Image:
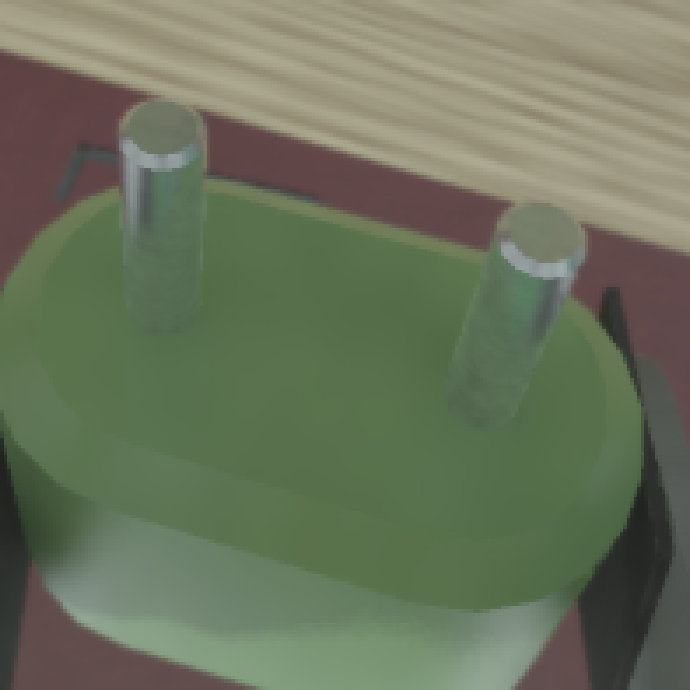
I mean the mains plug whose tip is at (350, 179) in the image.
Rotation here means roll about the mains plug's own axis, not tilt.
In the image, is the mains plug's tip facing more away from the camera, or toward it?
toward
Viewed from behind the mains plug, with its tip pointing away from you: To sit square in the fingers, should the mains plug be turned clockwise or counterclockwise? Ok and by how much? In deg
clockwise, 16°
